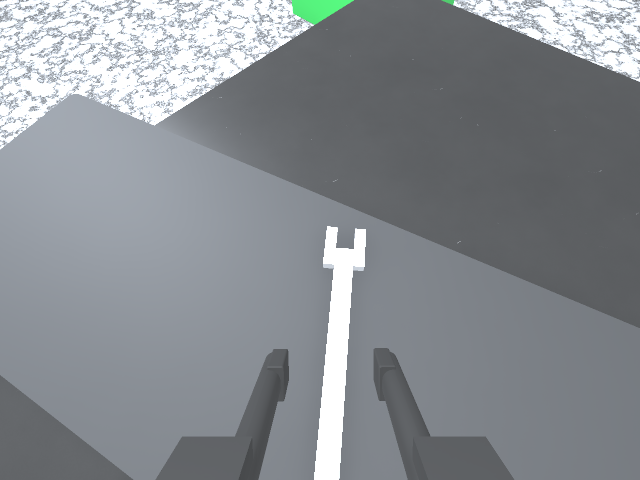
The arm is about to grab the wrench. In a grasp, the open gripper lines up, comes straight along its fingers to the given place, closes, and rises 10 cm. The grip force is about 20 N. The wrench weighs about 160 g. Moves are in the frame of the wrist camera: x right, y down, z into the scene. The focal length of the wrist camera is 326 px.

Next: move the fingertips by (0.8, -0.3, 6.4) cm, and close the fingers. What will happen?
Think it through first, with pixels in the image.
Open fingertips: (310, 322) and (370, 322)
Their height above the table: 1.0 cm
Way in: clear.
The fingers overlap it by 0.2 cm from their tips.
Width at the pads: 1.3 cm
Once gripped, the pads press on it about 10° from head-on.
Weight: about 160 g
Center of mass: (338, 325)
The pads can hold that.
Answer: It's held firmly, and lifts cleanly.

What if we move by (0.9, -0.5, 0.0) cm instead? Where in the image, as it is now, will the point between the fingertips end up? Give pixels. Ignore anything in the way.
(349, 352)

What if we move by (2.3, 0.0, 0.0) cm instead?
(380, 364)
